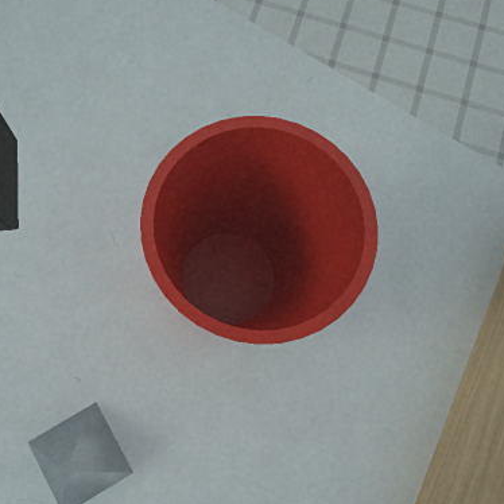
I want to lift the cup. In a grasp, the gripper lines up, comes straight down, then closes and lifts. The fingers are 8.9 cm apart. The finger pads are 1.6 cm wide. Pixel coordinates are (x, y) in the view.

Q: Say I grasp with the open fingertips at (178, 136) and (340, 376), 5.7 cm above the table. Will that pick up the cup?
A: Yes.
